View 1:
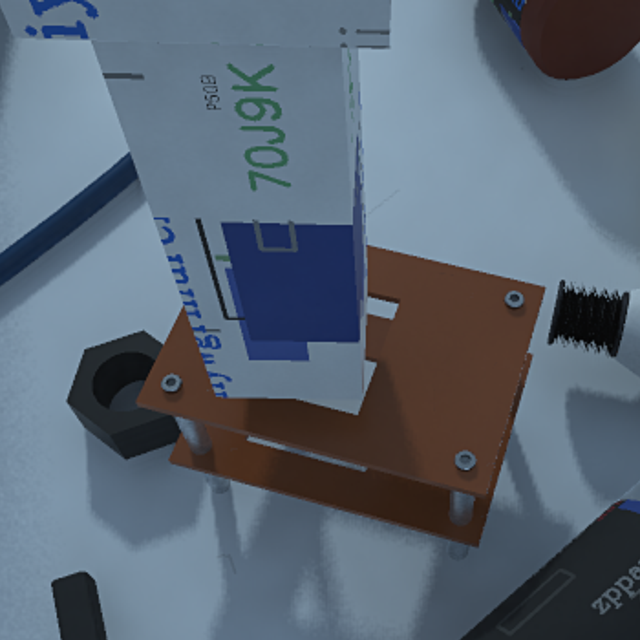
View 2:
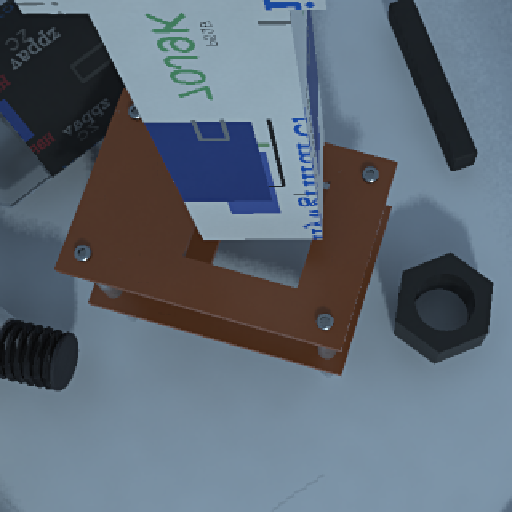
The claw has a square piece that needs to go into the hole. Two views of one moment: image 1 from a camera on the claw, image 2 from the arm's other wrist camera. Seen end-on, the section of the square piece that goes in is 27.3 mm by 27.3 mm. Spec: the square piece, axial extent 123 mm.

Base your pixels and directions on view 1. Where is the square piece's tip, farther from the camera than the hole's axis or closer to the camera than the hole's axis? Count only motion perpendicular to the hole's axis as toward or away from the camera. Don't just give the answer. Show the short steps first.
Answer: View 1: tip at (295, 338), hole at (312, 338)
View 2: tip at (264, 185), hole at (257, 218)
Let g be the gap along the axis, d the offset away from view 1's camera, and s the offset to the right in view 1
s ≈ -3.4 mm
In view 1 it looks 0.7 mm out along the axis: 0.55 g + 0.83 d + 0.01 s = 0.7
In view 2 it looks 6.8 mm out along the axis: 0.41 g - 0.91 d + 0.02 s = 6.8
Solving: g = 7.6 mm, d = -4.1 mm
Answer: Closer
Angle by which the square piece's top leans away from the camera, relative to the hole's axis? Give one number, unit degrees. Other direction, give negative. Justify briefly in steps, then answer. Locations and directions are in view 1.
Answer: If it were straight, the square piece would be seen about 34° from end-on
It's seen about 33° from end-on
Its top leans 34 - 33 = 1° closer to the camera, so its tip points farther from the camera
Answer: -1
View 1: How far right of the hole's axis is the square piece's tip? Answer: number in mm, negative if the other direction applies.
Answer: -3.4
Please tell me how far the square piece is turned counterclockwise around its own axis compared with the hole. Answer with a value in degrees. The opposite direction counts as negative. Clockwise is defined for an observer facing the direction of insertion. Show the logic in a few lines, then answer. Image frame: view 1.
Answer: Across its tip, its midline runs from (227, 336) to (362, 339)
Matched to the hole, that would run from (232, 321) to (359, 355)
So it's rolled about 16° counterclockwise
Answer: 16
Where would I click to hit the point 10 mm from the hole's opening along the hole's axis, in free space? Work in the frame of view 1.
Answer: (307, 310)
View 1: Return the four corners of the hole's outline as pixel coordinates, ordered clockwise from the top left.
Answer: (271, 268), (400, 299), (357, 415), (221, 379)
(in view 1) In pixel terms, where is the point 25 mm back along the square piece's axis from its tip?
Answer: (281, 259)
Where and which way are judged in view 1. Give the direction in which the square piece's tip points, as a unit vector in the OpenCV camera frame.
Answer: [-0.03, 0.44, 0.90]
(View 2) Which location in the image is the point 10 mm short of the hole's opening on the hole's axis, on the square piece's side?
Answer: (253, 200)
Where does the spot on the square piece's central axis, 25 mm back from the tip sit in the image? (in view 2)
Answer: (249, 129)
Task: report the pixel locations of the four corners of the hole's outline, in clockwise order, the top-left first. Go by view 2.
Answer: (219, 150), (331, 180), (296, 288), (182, 256)
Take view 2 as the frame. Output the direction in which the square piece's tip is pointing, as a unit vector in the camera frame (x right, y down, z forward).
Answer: [0.03, 0.22, 0.97]
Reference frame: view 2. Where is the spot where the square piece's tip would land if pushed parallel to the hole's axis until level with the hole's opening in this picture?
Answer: (267, 199)
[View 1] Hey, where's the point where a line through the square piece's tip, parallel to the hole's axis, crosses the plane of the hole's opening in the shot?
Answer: (299, 358)
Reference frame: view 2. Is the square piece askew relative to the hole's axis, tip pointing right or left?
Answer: Right
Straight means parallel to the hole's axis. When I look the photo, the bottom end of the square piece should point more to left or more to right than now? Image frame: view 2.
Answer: left
